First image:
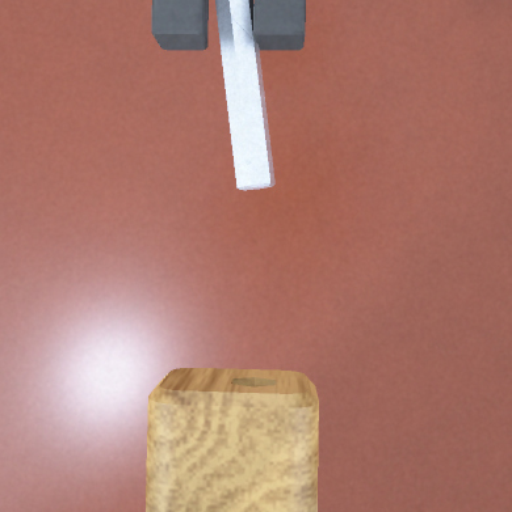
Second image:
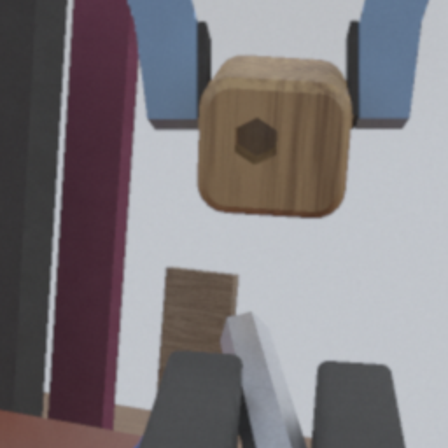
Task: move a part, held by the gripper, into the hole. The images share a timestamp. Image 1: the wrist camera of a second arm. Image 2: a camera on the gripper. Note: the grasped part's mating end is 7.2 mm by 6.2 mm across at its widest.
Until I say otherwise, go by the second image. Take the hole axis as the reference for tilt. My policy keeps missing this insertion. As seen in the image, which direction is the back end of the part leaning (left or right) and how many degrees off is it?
Right, 7.7 degrees
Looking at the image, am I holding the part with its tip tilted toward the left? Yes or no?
Yes
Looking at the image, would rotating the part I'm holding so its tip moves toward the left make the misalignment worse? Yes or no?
Yes
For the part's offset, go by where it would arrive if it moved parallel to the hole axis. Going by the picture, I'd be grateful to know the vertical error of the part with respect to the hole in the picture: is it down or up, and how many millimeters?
Down, 22 mm
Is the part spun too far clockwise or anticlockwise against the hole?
clockwise
